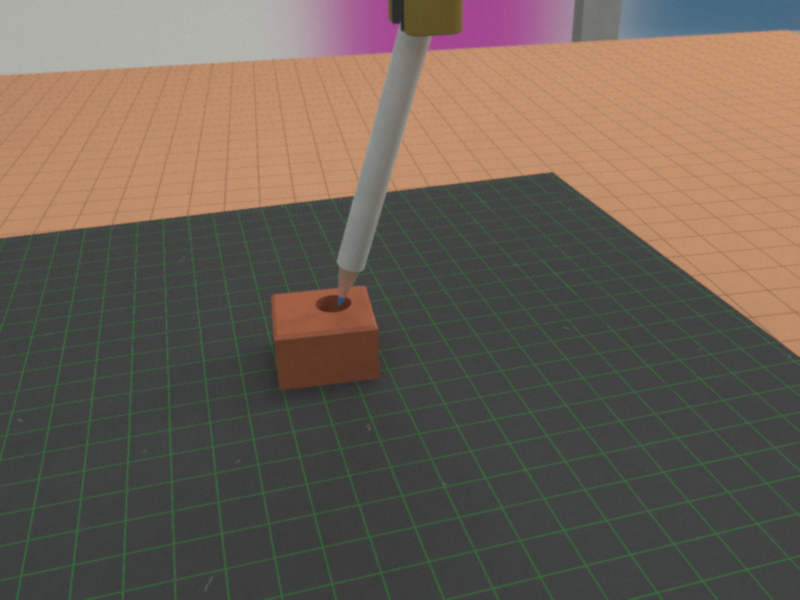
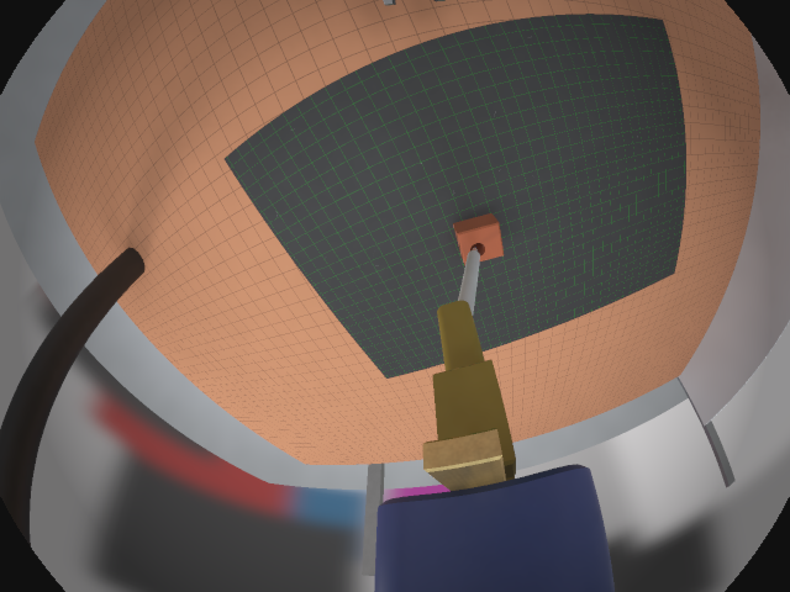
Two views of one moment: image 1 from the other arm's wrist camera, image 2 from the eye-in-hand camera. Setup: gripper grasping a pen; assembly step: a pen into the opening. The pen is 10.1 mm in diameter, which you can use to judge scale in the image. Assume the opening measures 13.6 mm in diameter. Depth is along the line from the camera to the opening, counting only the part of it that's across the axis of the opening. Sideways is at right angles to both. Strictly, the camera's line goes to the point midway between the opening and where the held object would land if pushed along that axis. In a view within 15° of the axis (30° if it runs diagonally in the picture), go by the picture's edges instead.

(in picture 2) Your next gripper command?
Tilt the pen's rear end 12.7° to the right and 12.1° away from the viewer, pivoting on its leading end. Move the pen 5 mm away from the viewer. Then push it straight in.
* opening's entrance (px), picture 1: (333, 303)
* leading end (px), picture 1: (339, 305)
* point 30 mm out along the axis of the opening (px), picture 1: (328, 230)
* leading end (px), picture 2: (475, 247)
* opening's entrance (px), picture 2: (477, 250)
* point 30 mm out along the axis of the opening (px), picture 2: (486, 268)
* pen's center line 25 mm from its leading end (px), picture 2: (473, 259)
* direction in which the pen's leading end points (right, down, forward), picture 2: [0.31, -0.54, 0.78]
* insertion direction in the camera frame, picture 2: [0.02, -0.62, 0.79]
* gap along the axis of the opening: 2 mm
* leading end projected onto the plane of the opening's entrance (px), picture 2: (474, 246)
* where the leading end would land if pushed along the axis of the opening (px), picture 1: (339, 308)
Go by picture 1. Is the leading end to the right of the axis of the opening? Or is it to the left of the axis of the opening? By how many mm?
right, 2 mm
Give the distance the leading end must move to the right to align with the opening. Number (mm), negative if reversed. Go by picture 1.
-2
